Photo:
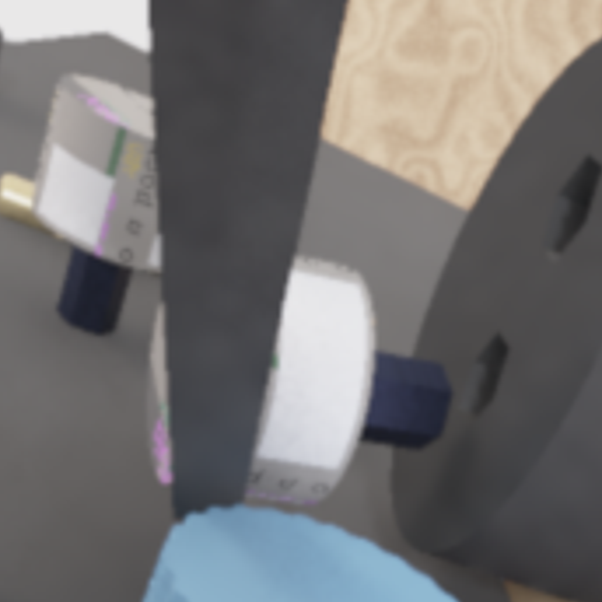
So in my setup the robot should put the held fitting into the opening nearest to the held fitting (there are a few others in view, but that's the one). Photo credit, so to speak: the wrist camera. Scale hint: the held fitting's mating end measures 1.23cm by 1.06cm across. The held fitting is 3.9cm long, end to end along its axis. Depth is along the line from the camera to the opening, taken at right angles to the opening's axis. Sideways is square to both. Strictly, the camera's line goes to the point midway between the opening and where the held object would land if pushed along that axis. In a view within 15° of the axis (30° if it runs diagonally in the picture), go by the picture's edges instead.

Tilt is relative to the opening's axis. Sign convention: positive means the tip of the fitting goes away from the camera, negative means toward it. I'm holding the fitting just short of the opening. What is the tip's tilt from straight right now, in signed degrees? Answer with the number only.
9
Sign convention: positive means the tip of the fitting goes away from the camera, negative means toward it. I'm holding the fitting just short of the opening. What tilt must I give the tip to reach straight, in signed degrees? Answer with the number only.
-9
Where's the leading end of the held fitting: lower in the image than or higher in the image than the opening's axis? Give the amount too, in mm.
6.1 mm lower
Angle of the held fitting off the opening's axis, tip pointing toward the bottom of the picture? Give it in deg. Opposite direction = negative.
-8
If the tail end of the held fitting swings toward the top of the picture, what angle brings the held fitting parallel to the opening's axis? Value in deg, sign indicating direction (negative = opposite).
8
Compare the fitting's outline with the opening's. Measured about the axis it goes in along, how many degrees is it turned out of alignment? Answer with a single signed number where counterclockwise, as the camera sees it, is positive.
-14 degrees
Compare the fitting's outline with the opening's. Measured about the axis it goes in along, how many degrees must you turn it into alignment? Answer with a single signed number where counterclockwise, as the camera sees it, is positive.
+14 degrees
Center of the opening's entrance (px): [483, 379]
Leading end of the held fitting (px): [432, 408]
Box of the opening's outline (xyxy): [460, 332, 508, 425]
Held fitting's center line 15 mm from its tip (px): [339, 391]
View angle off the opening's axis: 69°
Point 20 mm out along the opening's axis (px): [360, 331]
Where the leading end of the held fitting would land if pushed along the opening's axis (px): [472, 423]
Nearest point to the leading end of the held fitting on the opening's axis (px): [443, 363]
